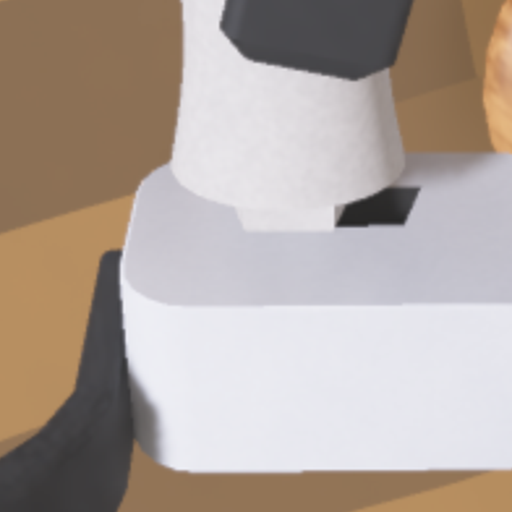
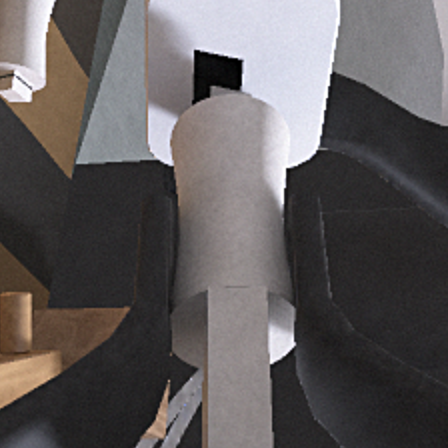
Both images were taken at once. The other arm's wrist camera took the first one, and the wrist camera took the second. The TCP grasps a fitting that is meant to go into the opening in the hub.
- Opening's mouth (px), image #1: [355, 206]
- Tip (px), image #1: [290, 214]
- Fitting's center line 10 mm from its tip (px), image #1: [287, 109]
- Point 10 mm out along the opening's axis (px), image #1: [354, 102]
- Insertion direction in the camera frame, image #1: [0.00, 0.90, 0.45]
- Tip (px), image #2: [229, 111]
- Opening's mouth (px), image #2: [217, 80]
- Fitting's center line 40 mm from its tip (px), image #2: [234, 403]
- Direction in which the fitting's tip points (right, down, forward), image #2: [-0.04, -0.74, 0.68]
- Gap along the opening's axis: 0.4 mm
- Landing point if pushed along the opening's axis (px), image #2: [229, 108]
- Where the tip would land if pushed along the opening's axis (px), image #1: [290, 218]
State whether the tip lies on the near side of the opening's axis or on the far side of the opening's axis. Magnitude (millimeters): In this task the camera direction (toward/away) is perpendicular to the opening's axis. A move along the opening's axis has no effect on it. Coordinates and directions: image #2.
Far side, 5.5 mm
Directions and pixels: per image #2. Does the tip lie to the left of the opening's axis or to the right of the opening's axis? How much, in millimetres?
Right, 1.5 mm
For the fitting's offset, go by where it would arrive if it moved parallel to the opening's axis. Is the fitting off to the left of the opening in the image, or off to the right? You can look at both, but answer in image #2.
It's off to the right.
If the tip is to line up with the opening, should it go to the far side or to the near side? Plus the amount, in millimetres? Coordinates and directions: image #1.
Far side, 1.6 mm
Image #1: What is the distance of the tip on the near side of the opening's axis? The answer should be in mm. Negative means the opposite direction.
+1.6
